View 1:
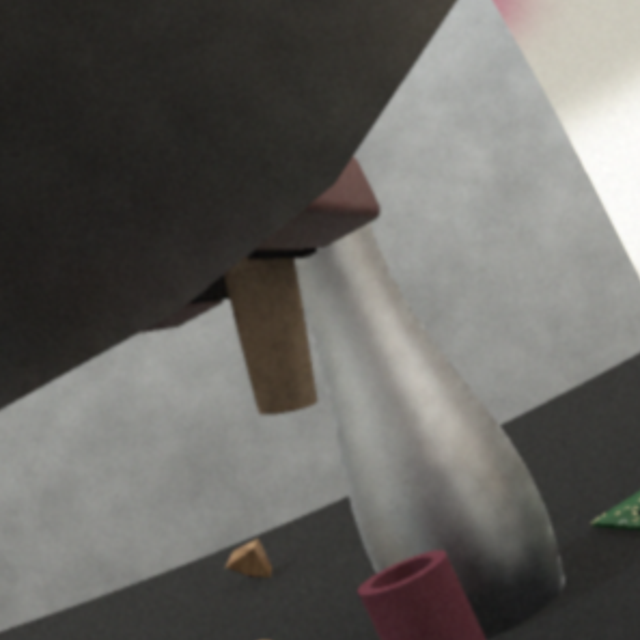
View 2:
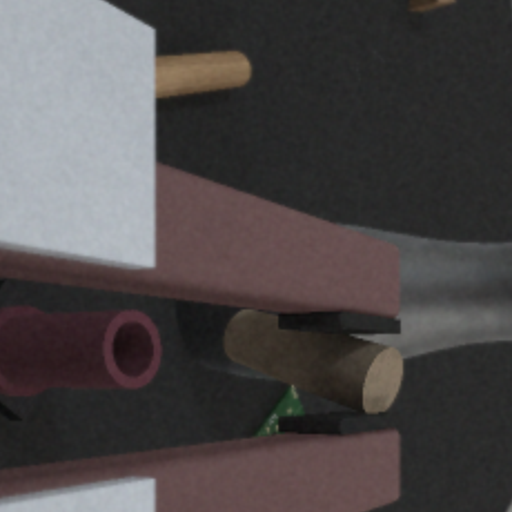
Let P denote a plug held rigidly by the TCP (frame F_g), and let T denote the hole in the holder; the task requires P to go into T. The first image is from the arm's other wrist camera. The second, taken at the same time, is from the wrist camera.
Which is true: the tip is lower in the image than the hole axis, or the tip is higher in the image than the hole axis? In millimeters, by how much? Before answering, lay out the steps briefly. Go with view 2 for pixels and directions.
Tip at [242, 335], hole at [133, 349]
Gap along the axis ≈ 34.7 mm
Pushed straight in, it lands at [100, 338]
Its miss has a component of 11.1 px toward the top of the picture
Scale that way ≈ 4.84 px/mm
Offset = 11.1 / 4.84 = 2.3 mm
Final answer: 2.3 mm higher

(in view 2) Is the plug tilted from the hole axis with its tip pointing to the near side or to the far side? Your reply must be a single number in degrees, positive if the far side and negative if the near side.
5

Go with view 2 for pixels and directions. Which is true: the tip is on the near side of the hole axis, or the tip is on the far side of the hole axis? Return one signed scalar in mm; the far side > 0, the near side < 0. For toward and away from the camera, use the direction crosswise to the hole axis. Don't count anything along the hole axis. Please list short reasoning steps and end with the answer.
View 2: tip at [242, 335], hole at [133, 349]
View 1: tip at [288, 407], hole at [401, 572]
Let g be the gap along the axis, d the offset away from view 2's camera, and s the offset downward in view 2
s ≈ -2.3 mm
In view 2 it looks 19.0 mm out along the axis: 0.72 g + 0.69 d + 0.01 s = 19.0
In view 1 it looks 32.1 mm out along the axis: 0.97 g + 0.21 d - 0.09 s = 32.1
Solving: g = 34.8 mm, d = -8.7 mm
Final answer: -8.7

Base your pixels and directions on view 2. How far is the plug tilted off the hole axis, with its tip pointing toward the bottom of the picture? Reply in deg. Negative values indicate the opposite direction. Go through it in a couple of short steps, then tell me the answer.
Tip at [242, 335]
30 mm back along its center line: [378, 380]
If it were straight, that would be at [390, 332]
The difference has a component of 48.4 px toward the bottom of the picture
At about 5.97 px/mm, that's 48.4 / 5.97 = 8.1 mm
Its rear end leans asin(8.1 / 30) = 16° that way, so its tip points toward the top of the picture
Final answer: -16
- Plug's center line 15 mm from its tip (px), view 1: [269, 317]
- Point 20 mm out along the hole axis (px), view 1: [354, 470]
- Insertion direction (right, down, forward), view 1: [0.41, 0.89, -0.18]
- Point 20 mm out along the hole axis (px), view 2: [209, 348]
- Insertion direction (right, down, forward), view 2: [-0.91, 0.00, 0.41]
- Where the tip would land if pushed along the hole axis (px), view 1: [375, 595]

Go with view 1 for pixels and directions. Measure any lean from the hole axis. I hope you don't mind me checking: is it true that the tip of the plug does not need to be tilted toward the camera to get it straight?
No
